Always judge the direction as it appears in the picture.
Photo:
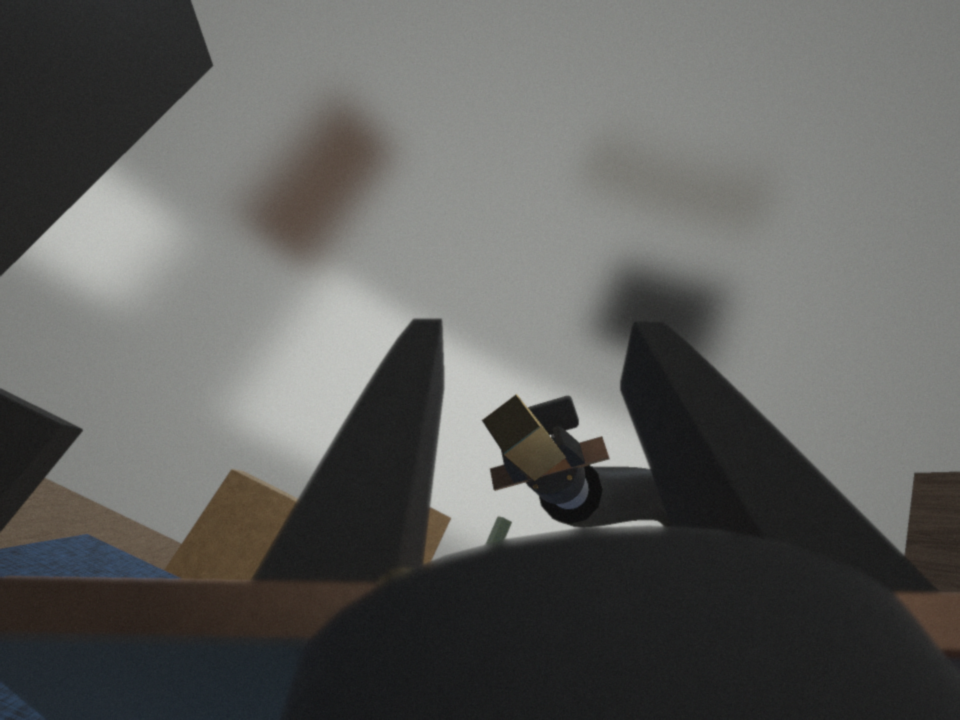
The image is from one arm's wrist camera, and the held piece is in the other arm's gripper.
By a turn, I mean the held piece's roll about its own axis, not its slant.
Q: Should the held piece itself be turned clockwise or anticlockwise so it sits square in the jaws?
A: clockwise
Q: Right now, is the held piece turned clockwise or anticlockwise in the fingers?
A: anticlockwise
